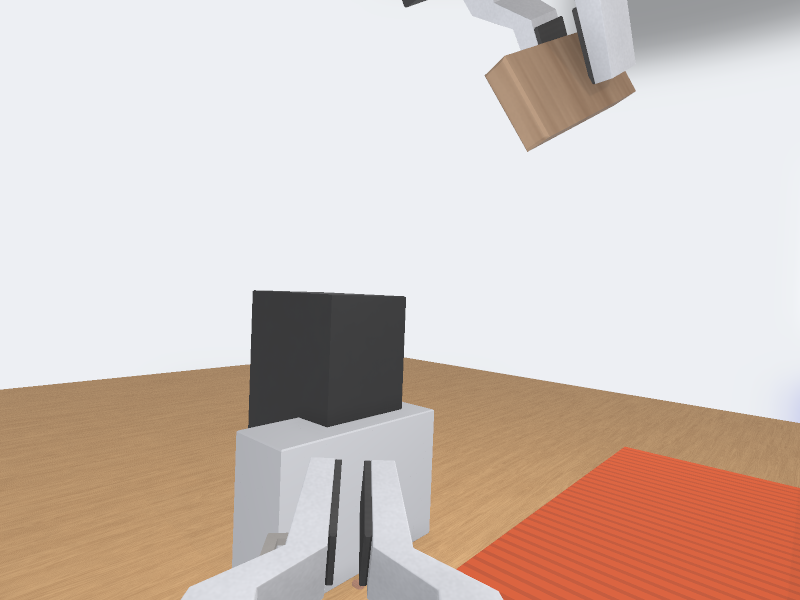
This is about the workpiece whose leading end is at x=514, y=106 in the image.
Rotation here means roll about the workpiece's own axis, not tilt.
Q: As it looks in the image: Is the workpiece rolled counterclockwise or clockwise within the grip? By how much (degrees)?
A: 17° counterclockwise
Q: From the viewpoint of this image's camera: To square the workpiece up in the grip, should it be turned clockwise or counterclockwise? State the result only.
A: Clockwise
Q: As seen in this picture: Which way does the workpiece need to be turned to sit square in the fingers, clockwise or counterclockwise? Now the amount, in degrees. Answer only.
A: 17° clockwise
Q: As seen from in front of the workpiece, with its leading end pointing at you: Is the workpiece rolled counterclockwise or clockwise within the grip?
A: Counterclockwise
